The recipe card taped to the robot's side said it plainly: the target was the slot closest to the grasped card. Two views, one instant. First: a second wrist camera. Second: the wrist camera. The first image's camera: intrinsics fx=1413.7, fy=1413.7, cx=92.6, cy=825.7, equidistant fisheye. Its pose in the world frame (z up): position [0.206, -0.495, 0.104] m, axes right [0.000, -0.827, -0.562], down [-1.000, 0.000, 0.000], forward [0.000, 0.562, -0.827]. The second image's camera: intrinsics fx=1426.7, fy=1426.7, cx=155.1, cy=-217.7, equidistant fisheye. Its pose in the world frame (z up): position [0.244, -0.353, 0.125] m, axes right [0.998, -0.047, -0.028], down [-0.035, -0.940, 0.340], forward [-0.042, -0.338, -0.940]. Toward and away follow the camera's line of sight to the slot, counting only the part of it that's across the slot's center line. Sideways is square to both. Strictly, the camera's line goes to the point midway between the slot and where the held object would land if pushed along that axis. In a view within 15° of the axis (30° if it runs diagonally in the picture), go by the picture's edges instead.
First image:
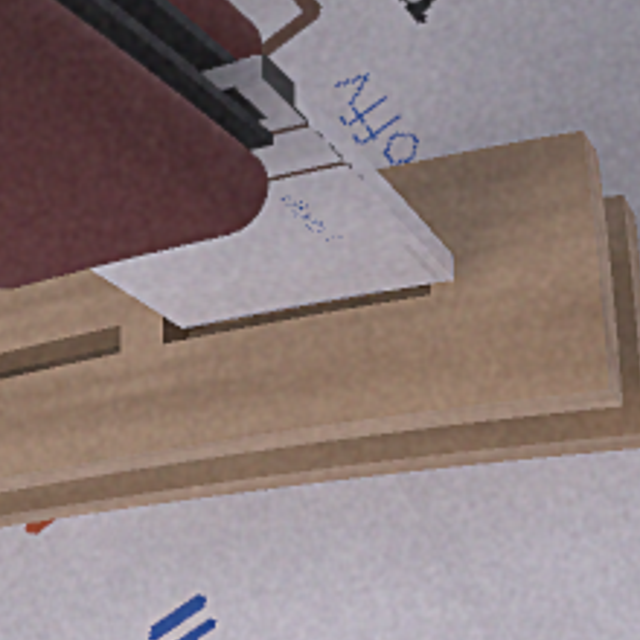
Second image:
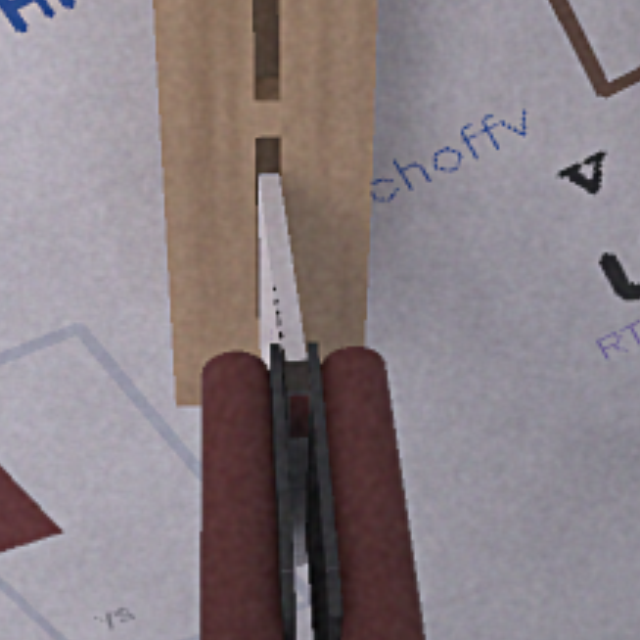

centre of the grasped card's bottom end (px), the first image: x=313, y=292
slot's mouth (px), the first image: x=290, y=304
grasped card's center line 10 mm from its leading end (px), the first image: x=256, y=245
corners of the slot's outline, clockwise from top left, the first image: x=162, y=316, x=428, y=264, x=430, y=295, x=162, y=344
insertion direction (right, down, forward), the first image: [0.56, 0.00, 0.83]
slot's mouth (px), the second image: x=269, y=231
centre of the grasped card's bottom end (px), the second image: x=269, y=262
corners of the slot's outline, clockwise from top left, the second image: x=255, y=137, x=281, y=136, x=281, y=317, x=257, y=318
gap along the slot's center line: 2 mm
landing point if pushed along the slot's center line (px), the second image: x=268, y=253
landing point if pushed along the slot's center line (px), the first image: x=322, y=299
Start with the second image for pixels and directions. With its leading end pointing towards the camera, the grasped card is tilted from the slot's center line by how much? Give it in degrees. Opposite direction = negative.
1
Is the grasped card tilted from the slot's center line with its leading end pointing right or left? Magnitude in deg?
left, 2°
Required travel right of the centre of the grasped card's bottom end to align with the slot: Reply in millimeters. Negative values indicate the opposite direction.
0
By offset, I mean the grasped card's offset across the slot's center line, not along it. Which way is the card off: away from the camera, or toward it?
away
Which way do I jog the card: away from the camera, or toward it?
toward
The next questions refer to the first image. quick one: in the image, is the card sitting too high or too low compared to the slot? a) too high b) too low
a
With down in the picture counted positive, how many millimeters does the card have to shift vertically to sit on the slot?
2 mm
